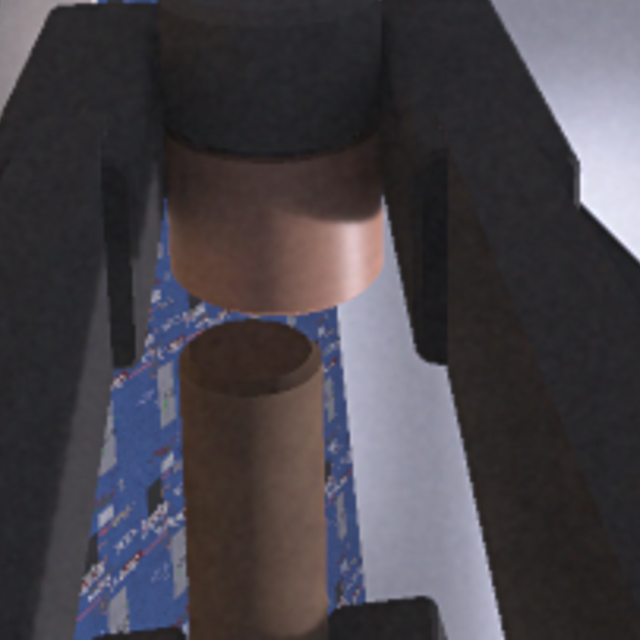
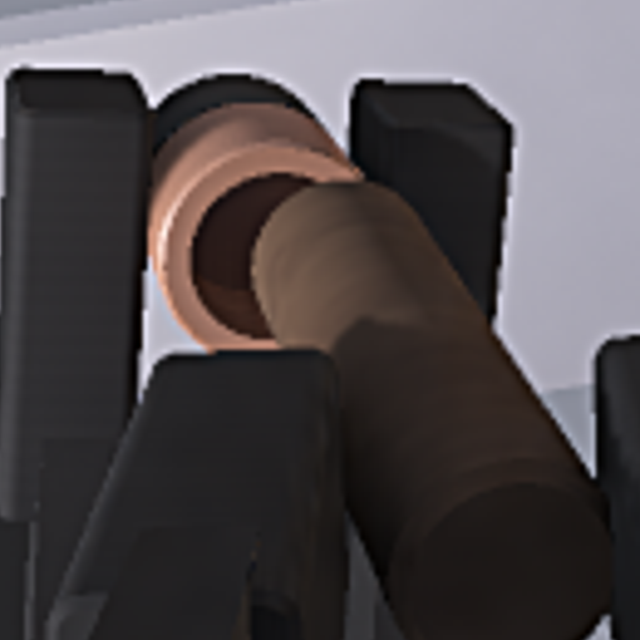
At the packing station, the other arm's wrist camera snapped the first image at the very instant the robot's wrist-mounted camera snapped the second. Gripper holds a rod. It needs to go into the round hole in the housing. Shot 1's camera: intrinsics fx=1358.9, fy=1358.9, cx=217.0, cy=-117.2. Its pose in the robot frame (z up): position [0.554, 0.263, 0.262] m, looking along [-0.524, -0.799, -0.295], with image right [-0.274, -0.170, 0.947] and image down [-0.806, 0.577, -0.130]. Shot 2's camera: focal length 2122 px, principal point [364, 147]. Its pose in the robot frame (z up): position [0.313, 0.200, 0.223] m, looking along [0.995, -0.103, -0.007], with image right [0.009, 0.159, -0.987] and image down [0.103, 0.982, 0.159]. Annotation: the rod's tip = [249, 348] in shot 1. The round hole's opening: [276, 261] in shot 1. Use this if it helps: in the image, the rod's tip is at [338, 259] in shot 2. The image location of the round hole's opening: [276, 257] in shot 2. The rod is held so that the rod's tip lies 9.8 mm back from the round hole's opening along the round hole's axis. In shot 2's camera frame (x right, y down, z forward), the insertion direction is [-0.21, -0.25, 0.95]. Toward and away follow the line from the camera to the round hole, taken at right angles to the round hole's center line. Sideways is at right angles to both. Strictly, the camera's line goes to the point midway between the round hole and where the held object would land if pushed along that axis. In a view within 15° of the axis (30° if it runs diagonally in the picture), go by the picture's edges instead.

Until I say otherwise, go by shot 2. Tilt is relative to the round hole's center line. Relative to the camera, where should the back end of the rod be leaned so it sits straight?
Toward the camera
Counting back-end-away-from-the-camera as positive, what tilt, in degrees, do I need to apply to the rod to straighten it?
-3 degrees
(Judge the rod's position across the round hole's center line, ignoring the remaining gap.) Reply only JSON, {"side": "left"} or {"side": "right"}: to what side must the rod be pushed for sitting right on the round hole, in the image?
{"side": "left"}
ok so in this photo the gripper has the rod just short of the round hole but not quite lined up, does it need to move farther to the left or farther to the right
farther to the left
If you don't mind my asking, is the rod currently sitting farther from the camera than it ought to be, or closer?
closer
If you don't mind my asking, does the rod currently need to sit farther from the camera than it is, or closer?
farther
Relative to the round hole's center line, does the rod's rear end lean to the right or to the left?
Left
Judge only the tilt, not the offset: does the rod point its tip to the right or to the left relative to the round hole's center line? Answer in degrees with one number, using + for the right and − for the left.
2
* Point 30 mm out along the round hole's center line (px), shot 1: [285, 574]
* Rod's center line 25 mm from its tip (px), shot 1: [257, 609]
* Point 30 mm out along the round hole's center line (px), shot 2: [359, 405]
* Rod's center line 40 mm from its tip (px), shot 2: [488, 534]
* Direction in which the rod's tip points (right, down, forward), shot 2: [-0.21, -0.31, 0.93]
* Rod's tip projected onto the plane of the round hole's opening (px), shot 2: [312, 219]
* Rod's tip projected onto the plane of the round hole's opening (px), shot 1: [246, 244]
